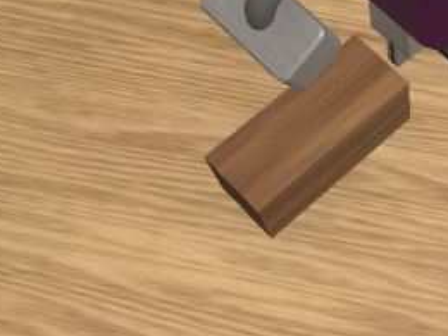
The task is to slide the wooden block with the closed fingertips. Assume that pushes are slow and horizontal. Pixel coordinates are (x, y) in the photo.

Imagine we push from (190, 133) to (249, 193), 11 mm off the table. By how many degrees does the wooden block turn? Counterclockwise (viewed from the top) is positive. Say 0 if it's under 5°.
27
